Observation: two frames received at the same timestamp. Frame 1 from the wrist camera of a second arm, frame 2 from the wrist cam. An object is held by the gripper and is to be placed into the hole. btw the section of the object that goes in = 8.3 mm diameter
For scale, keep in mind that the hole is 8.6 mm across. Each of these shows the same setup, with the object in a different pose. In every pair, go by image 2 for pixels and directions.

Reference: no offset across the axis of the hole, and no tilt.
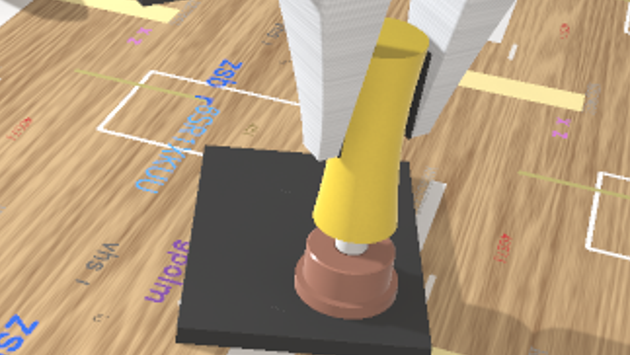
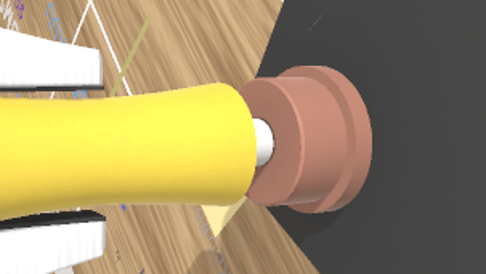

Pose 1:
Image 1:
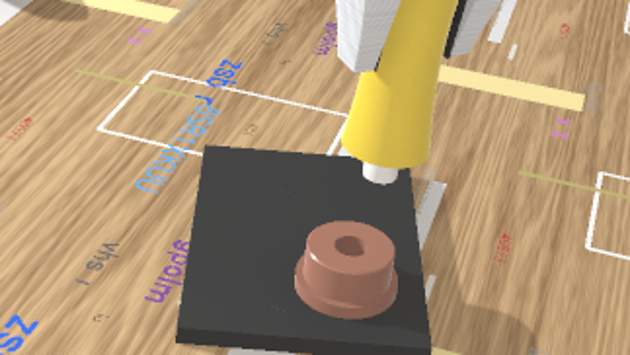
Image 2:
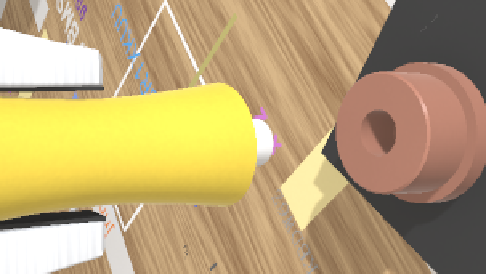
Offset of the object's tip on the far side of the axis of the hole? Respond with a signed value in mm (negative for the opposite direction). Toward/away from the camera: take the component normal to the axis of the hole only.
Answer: 4.4
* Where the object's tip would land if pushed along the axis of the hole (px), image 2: (360, 141)

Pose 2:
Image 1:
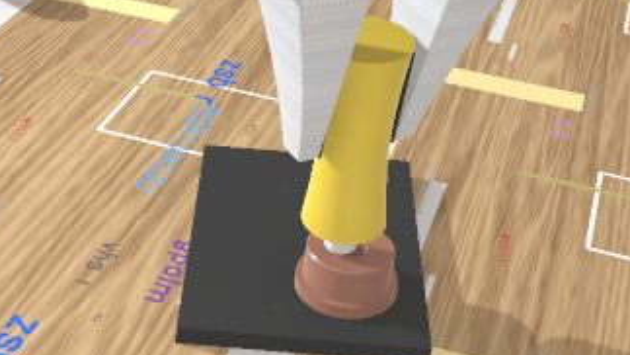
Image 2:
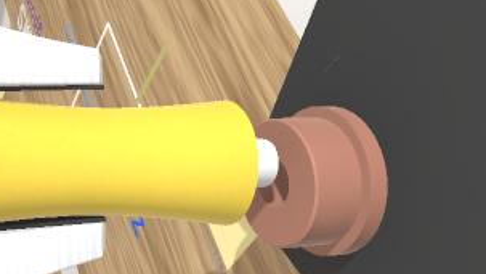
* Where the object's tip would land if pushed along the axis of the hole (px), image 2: (273, 162)

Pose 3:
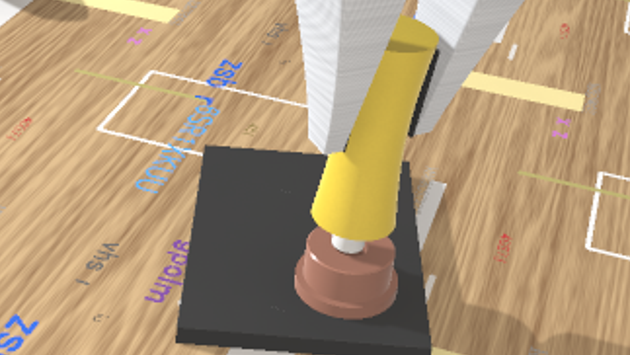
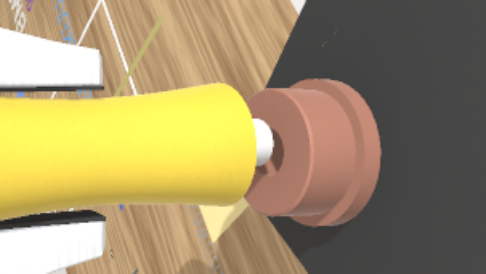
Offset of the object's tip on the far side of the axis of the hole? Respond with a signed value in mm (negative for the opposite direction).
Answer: 0.4
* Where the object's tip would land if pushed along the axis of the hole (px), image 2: (266, 142)
